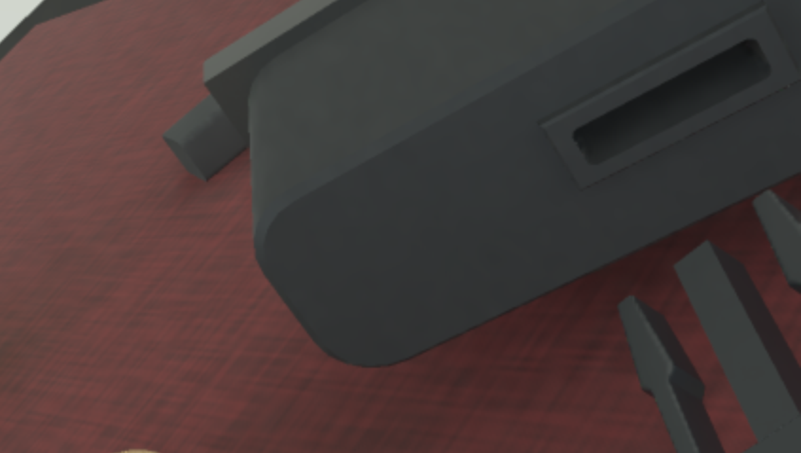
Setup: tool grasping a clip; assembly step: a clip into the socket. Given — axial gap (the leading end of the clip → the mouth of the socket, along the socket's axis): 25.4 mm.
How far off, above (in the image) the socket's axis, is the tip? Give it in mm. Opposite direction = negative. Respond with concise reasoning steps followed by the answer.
Tip at [706, 262], socket at [669, 104]
Gap along the axis ≈ 25.4 mm
Pushed straight in, it lands at [639, 157]
Its miss has a component of 56.5 px down in the image
Scale that way ≈ 7.9 px/mm
Offset = 56.5 / 7.9 = 7.2 mm
Answer: -7.2
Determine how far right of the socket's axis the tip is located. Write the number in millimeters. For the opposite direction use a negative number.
-1.6
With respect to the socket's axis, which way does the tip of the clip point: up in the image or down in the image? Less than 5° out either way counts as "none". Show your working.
Tip at [706, 262]
20 mm back along its center line: [773, 391]
If it were straight, that would be at [777, 372]
The difference has a component of 21.8 px down in the image
At about 9.47 px/mm, that's 21.8 / 9.47 = 2.3 mm
Its rear end leans asin(2.3 / 20) = 7° that way, so its tip points up in the image
Answer: Up
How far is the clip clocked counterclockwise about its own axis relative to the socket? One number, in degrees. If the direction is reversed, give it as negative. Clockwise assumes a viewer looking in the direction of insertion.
20
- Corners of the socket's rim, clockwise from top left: [569, 132], [754, 34], [774, 74], [590, 168]
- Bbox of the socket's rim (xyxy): [569, 34, 774, 168]
